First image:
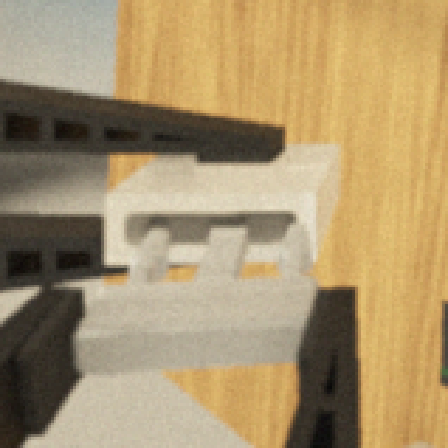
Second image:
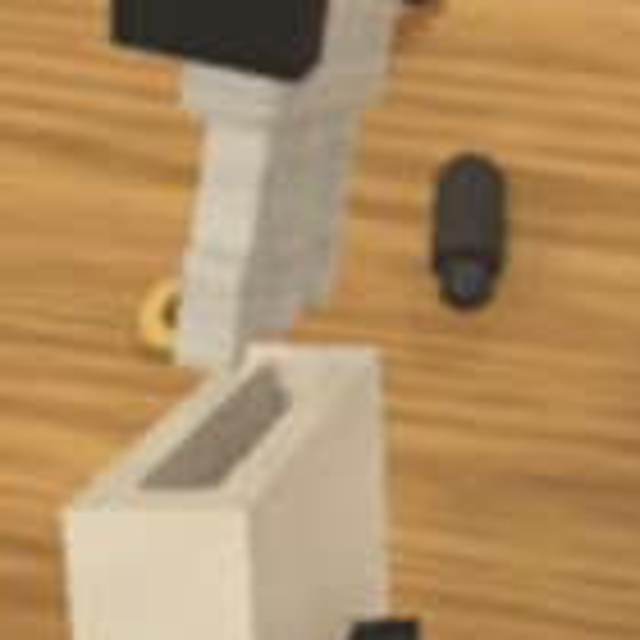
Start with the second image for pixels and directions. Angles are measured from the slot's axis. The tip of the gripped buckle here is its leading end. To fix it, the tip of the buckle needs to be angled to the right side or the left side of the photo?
It needs to be angled to the right side.
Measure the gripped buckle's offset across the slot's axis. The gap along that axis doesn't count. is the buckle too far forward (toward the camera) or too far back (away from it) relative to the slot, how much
too far back, 4.7 mm
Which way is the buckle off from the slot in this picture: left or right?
right
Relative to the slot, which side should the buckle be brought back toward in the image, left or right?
Left
